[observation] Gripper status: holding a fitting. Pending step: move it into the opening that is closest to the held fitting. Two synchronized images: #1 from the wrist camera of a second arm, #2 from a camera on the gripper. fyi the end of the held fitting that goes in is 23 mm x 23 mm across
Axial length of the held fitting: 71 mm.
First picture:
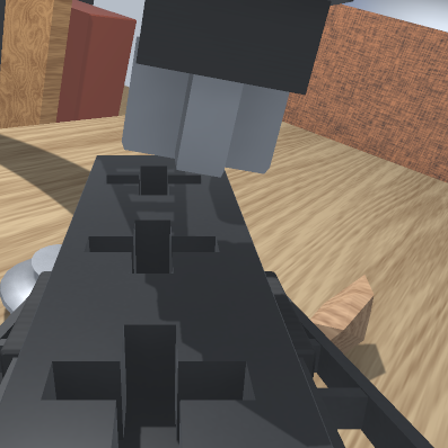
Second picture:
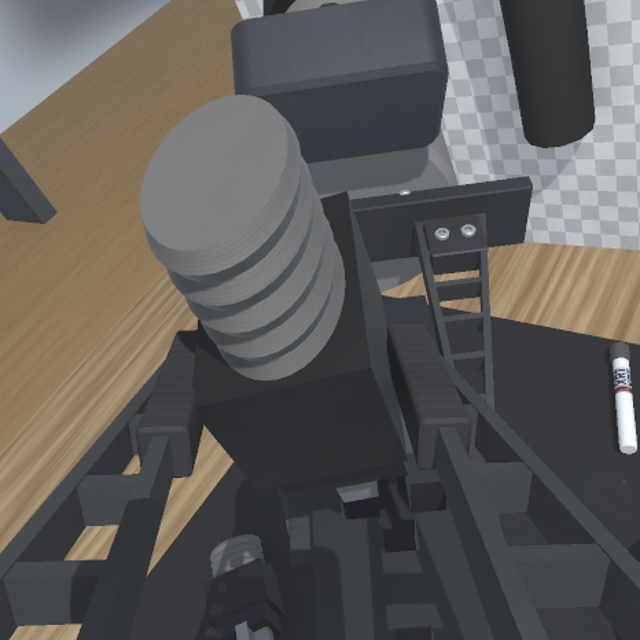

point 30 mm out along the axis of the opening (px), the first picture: (150, 62)
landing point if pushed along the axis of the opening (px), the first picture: (190, 250)
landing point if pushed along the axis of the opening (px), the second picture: (363, 491)
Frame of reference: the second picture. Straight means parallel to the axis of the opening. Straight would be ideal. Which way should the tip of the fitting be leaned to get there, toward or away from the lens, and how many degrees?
Toward the lens, 4°
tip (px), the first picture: (193, 157)
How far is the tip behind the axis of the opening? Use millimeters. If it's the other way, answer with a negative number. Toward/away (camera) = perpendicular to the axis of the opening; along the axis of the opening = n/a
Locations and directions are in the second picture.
3
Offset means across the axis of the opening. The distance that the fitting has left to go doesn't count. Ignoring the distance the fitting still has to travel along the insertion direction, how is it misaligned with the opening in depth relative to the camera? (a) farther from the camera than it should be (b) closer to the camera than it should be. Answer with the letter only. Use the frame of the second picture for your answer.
a
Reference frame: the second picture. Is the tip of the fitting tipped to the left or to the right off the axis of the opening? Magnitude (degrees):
10° right
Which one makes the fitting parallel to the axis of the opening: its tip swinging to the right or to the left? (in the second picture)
left
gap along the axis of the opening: 16 mm
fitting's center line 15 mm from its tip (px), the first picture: (213, 57)
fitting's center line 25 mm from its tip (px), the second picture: (321, 378)
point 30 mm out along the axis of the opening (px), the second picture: (389, 416)
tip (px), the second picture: (357, 449)
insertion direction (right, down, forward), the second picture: [0.13, 0.68, 0.72]
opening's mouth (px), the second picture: (395, 500)
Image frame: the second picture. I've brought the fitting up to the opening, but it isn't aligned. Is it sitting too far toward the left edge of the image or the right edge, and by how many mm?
The left edge, 7 mm
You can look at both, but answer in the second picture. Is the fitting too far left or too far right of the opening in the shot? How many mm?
Left, 7 mm
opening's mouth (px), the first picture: (152, 243)
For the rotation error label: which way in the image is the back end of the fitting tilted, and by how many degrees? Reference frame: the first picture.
Right, 10°
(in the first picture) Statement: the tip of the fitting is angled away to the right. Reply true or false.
false
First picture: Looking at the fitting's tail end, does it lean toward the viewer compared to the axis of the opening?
no
